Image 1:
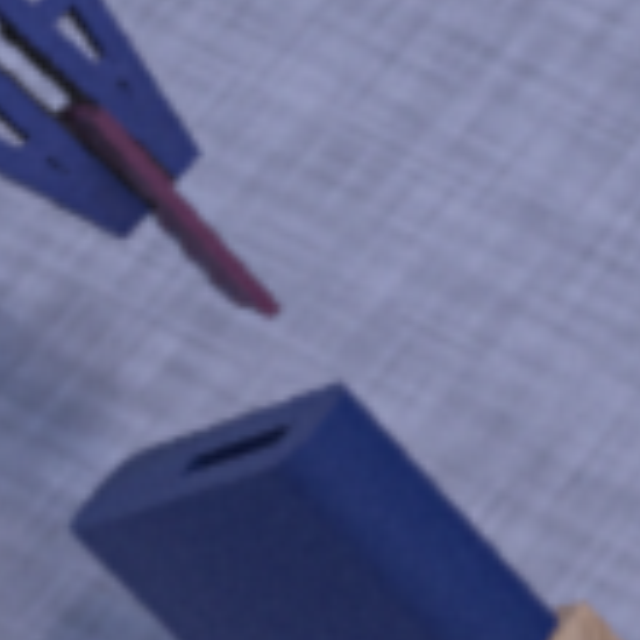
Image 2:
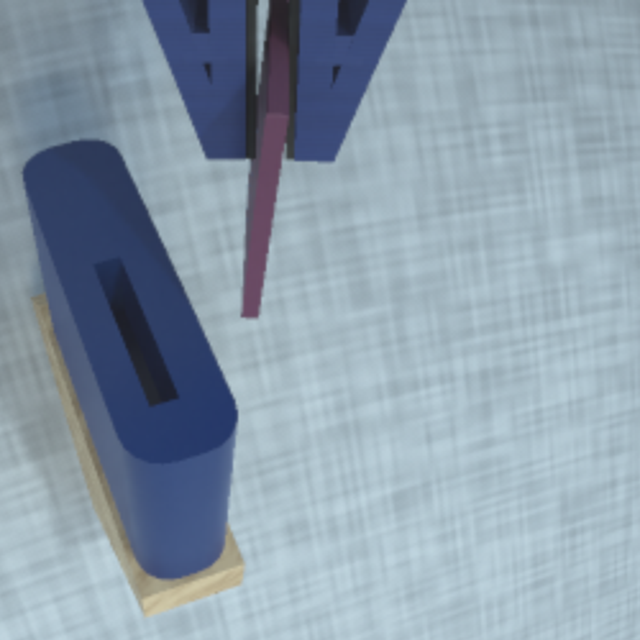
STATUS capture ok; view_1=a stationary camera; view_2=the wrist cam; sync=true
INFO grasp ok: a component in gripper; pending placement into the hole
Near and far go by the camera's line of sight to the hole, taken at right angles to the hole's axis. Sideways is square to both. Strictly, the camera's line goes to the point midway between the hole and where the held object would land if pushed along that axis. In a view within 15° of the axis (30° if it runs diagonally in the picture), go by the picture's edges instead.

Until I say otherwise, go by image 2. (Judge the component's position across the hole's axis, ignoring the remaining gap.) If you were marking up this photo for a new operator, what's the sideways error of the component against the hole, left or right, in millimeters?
Right, 15.2 mm
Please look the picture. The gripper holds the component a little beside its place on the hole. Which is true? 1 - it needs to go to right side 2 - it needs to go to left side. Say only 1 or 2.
2
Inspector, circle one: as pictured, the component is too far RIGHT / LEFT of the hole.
Right
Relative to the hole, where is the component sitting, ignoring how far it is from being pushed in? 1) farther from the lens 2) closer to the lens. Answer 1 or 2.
1
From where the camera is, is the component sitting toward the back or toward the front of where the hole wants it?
back
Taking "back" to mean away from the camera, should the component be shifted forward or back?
forward
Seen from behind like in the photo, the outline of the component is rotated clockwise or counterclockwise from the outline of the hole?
clockwise
